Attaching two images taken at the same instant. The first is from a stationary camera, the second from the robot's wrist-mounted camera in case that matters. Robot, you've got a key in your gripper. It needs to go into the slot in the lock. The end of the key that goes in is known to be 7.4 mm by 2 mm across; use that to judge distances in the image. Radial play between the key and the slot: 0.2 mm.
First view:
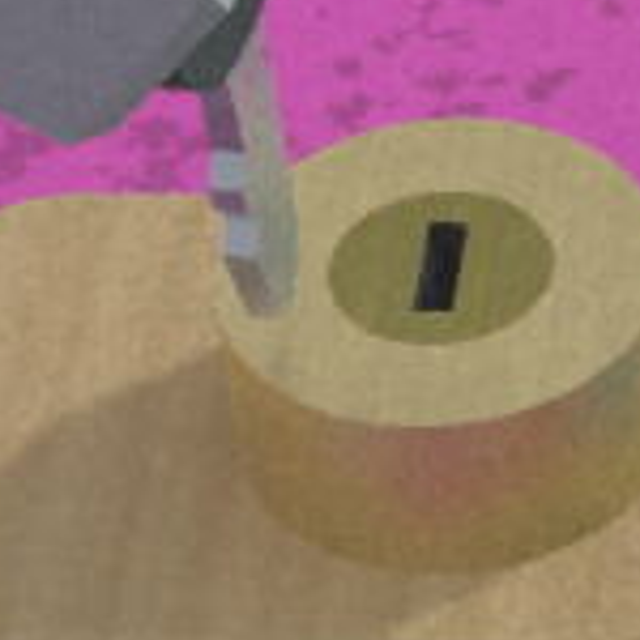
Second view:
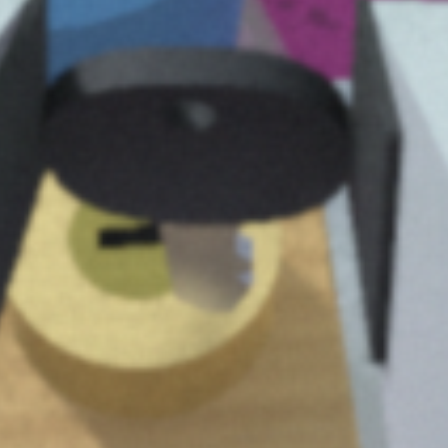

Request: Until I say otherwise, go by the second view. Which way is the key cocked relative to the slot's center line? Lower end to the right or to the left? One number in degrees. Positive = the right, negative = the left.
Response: +4

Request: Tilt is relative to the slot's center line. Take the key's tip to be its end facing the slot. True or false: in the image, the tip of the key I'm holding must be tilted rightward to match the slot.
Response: False

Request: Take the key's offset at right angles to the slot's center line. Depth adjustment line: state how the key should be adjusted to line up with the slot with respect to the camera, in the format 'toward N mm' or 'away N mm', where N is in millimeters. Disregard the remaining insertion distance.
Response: away 8.3 mm

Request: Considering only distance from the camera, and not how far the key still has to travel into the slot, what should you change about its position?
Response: Move it farther from the camera

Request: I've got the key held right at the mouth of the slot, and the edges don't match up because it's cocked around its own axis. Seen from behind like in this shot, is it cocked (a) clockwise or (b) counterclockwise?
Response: a

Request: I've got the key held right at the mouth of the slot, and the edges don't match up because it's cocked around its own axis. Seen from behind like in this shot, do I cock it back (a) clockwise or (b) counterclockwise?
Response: b

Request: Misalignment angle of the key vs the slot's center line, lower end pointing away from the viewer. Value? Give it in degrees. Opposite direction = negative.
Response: +3

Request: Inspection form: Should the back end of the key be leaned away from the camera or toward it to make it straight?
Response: The back end should be leaned 3° away from the camera.

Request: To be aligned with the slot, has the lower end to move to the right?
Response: no

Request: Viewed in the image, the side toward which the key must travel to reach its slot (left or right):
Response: Left

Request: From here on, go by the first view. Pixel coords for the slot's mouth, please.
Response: (440, 267)

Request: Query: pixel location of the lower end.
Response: (272, 307)

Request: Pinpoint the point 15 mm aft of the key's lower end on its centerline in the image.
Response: (234, 99)

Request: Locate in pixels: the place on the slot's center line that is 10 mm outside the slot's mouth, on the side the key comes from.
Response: (426, 139)

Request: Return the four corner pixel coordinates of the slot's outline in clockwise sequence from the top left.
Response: (429, 222), (468, 223), (452, 312), (412, 311)

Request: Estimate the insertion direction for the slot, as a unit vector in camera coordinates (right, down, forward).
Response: [0.06, 0.77, 0.63]

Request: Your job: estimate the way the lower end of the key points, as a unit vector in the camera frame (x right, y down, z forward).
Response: [0.11, 0.82, 0.57]

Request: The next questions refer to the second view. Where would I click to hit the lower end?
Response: (218, 302)

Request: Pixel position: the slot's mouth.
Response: (138, 236)

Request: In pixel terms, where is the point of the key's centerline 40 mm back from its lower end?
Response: (186, 78)

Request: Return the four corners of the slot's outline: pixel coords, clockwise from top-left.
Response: (96, 228), (178, 222), (180, 244), (98, 250)

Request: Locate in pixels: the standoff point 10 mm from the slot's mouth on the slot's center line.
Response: (135, 183)

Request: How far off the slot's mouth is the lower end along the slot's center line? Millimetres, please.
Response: 2.8 mm

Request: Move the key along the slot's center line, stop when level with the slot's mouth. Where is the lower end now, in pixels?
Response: (218, 315)

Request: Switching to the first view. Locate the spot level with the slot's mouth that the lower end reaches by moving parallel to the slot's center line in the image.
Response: (276, 342)

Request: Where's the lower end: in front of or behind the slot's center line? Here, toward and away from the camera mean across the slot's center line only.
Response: in front

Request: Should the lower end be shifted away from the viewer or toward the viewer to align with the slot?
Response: away
